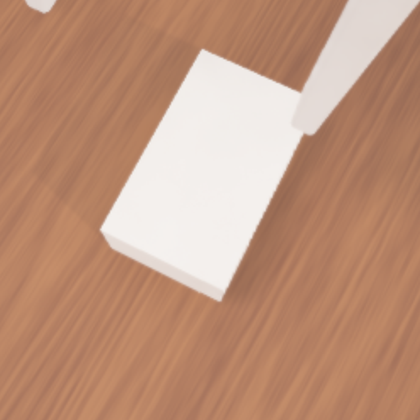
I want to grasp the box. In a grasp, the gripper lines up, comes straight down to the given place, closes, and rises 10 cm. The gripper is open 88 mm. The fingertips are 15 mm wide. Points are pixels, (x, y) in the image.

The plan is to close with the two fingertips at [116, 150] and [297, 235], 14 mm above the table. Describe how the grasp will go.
It's held firmly, and lifts cleanly.
